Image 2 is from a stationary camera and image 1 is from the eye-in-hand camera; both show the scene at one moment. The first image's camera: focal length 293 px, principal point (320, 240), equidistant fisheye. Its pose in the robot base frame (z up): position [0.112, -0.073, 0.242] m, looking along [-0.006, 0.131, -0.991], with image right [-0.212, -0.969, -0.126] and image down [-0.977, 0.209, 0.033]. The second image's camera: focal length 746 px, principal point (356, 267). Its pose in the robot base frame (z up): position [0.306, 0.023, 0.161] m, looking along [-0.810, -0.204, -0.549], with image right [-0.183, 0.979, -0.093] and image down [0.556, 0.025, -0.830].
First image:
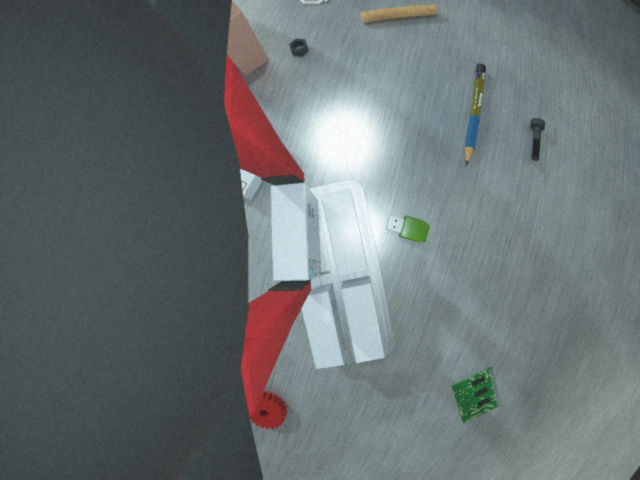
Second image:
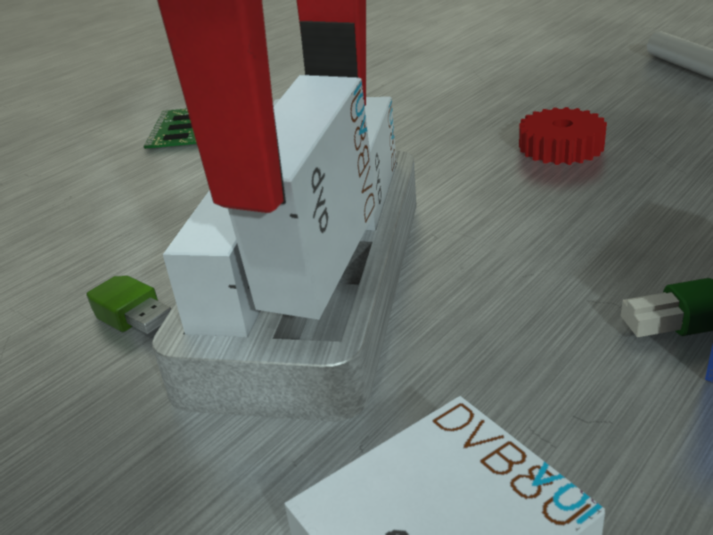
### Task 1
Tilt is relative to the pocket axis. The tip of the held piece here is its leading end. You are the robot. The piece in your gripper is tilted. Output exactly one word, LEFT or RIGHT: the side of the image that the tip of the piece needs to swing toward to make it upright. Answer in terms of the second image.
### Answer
LEFT

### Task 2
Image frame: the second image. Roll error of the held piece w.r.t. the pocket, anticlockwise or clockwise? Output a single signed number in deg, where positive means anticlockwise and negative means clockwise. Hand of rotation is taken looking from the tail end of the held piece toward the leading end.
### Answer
-9

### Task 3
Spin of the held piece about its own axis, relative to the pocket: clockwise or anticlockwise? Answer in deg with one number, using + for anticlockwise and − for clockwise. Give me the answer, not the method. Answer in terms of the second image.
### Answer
-9

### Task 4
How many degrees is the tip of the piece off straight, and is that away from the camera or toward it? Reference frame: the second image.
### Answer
6°, away from the camera

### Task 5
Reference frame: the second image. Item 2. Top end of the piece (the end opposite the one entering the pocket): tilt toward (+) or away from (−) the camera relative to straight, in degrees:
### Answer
6°

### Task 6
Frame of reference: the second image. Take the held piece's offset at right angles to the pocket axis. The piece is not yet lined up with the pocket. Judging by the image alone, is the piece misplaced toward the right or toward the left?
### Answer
Toward the left

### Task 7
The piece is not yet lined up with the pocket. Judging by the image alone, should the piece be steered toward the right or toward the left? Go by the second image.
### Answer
Toward the right

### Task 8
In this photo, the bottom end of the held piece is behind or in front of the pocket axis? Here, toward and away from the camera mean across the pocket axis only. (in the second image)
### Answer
in front

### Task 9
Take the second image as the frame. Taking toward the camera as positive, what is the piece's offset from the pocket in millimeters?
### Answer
1.3 mm
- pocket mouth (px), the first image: (308, 240)
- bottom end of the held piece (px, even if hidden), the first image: (305, 238)
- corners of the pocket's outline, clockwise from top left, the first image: (288, 207), (314, 201), (330, 273), (303, 278)
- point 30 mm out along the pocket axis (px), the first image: (301, 241)
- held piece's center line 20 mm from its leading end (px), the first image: (299, 236)
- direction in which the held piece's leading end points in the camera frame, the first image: [0.15, 0.08, 0.99]
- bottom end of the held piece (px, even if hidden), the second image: (320, 256)
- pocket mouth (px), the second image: (326, 286)
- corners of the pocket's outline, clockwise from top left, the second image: (314, 240), (372, 241), (341, 341), (272, 338)
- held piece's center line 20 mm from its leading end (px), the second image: (310, 205)
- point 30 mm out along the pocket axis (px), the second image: (315, 205)
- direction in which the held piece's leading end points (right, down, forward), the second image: [0.11, 0.76, 0.64]
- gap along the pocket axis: 0.0124 m
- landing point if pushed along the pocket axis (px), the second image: (325, 288)
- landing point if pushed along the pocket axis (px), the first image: (308, 238)

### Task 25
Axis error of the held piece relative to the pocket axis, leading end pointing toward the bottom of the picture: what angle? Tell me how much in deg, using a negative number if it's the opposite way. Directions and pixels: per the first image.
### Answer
7

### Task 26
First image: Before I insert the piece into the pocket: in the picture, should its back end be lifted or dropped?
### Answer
Dropped

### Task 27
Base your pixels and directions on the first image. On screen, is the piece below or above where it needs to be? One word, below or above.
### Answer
above

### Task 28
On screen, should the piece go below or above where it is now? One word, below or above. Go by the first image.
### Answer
below
